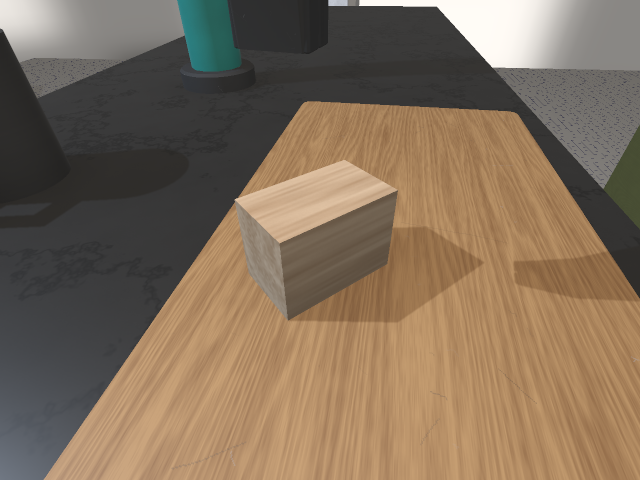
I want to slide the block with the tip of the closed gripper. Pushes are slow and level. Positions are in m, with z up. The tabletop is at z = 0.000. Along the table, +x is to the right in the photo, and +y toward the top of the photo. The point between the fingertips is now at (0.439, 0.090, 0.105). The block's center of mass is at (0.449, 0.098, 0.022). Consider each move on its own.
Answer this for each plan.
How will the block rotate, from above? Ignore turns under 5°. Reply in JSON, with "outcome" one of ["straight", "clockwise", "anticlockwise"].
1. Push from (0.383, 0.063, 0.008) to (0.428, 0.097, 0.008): {"outcome": "clockwise"}
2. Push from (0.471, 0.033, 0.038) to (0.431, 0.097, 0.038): {"outcome": "clockwise"}
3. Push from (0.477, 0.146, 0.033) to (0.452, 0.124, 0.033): {"outcome": "anticlockwise"}
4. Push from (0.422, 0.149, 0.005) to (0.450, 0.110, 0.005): {"outcome": "clockwise"}
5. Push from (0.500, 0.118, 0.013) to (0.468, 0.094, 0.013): {"outcome": "clockwise"}
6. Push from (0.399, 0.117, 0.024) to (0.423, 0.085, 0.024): {"outcome": "anticlockwise"}
